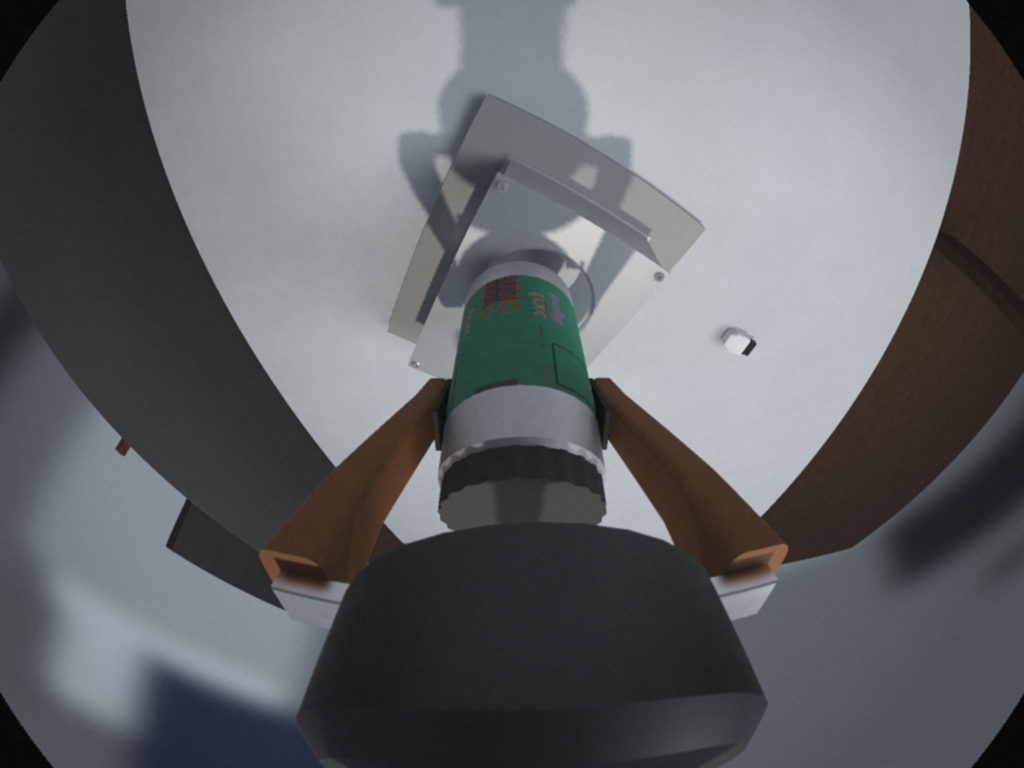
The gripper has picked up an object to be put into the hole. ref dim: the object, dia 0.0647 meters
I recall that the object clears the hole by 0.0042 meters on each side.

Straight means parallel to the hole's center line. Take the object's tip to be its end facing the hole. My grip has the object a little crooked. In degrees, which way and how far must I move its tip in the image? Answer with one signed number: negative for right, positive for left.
-5°

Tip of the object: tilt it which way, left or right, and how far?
5° to the right

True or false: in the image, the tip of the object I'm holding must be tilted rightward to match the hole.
True

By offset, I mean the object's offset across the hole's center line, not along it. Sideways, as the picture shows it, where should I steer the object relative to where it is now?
Further right
